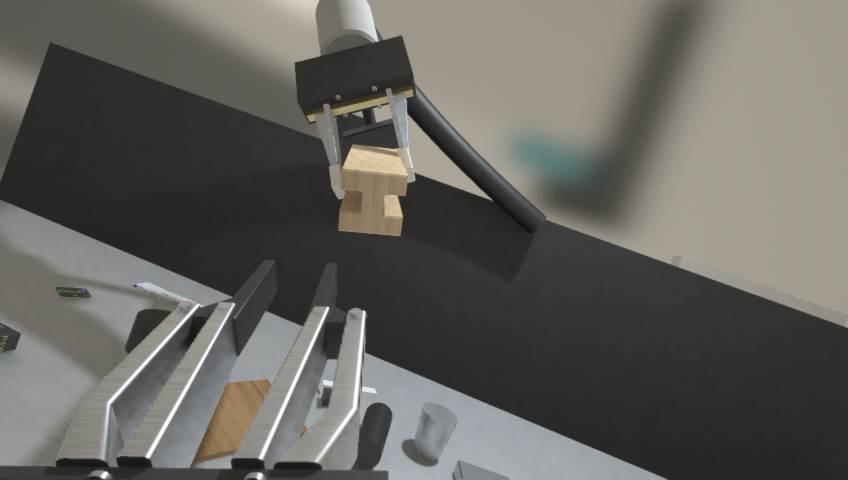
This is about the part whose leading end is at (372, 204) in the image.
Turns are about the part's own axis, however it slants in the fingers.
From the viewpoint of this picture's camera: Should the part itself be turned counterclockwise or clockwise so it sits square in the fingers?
Counterclockwise
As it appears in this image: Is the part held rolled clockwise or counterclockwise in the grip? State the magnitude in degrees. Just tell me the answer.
21° clockwise
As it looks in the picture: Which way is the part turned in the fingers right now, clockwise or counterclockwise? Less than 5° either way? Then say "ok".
Clockwise
